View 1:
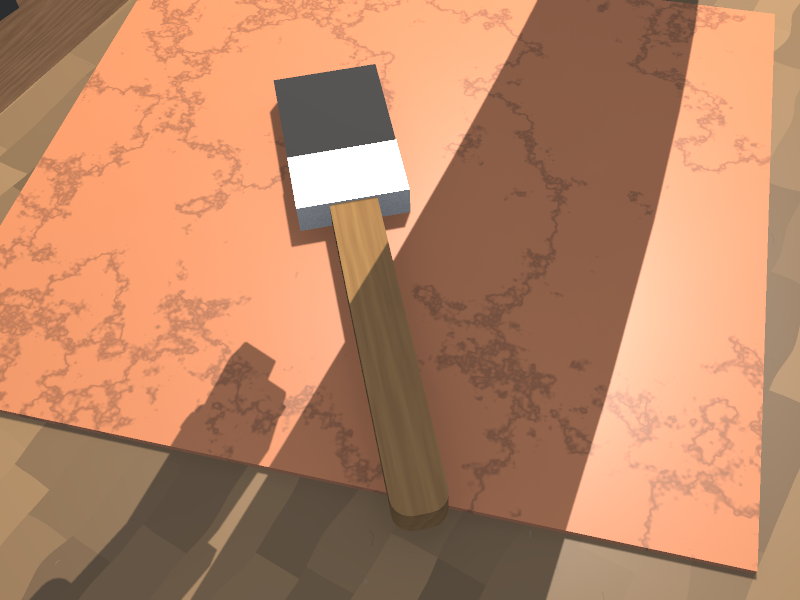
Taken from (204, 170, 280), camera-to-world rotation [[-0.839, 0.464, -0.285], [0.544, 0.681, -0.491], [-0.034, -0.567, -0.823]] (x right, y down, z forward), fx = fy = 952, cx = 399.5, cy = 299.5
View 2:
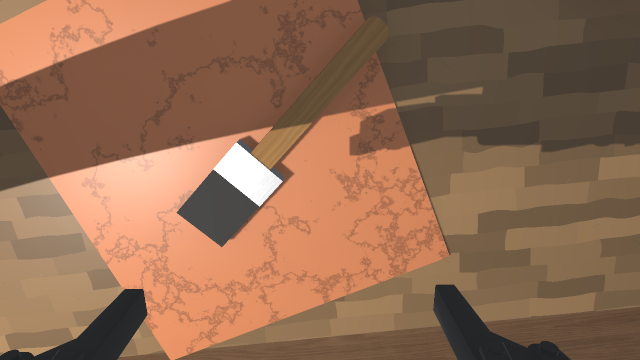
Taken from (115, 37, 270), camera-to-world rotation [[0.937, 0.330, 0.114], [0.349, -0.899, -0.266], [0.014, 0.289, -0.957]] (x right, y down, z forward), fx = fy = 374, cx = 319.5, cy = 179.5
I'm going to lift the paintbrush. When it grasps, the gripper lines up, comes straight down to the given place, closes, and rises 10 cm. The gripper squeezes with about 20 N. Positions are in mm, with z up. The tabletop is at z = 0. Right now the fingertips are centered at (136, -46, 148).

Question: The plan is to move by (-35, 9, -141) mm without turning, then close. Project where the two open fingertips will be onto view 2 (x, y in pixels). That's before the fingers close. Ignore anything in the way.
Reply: (184, 160) and (336, 158)

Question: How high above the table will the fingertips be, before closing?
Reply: 7 mm

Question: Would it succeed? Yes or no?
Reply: Yes
